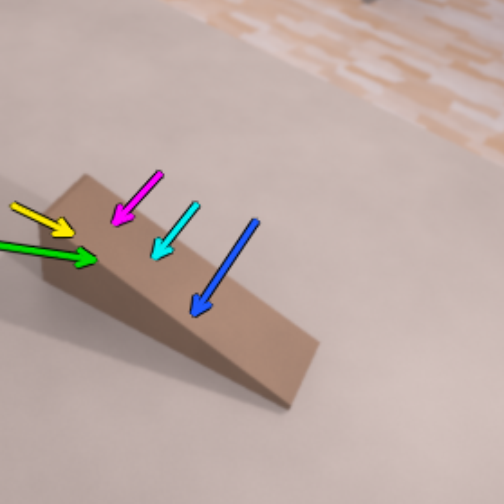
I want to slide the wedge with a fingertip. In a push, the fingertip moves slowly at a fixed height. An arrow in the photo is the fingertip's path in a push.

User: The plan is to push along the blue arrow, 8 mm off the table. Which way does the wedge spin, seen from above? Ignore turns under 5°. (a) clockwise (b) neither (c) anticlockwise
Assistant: a
